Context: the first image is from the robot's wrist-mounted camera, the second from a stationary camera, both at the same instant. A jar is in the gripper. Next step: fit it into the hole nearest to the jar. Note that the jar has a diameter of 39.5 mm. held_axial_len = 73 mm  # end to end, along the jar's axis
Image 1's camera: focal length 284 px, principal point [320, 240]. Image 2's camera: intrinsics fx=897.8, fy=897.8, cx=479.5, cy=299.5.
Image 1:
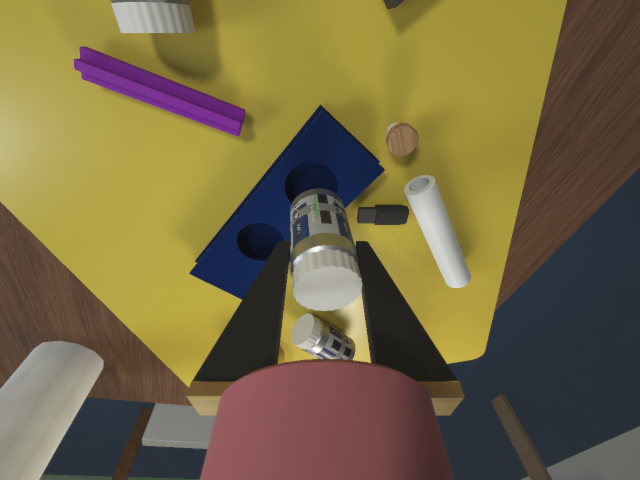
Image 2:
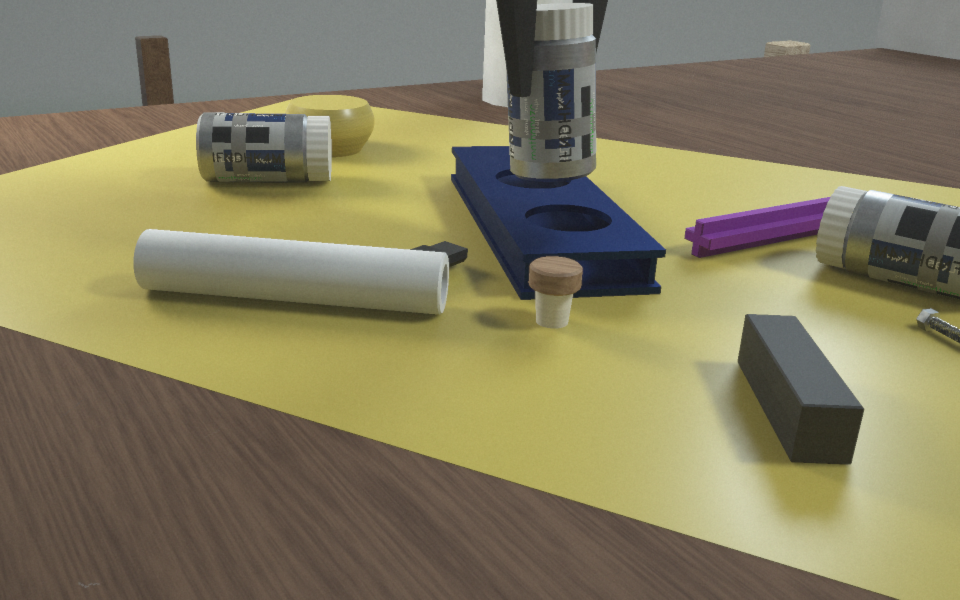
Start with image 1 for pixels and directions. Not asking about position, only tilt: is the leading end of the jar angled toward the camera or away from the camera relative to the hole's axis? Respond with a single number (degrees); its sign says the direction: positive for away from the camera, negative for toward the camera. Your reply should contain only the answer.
-5

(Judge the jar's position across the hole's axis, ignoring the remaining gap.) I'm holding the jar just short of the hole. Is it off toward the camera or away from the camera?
It's off away from the camera.

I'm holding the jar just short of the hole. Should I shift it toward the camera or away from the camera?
I should shift it toward the camera.
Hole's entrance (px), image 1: [311, 187]
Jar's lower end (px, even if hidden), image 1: [317, 210]
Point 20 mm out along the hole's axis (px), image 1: [312, 200]
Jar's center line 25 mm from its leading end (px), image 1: [320, 232]
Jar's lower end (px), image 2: [553, 171]
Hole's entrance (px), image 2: [568, 217]
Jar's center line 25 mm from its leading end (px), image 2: [551, 117]
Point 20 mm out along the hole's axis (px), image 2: [571, 176]
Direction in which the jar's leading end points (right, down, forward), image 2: [0.05, 0.93, 0.37]
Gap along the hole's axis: 21.0 mm
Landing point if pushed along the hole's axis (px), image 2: [550, 215]
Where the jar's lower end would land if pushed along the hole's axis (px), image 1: [315, 197]
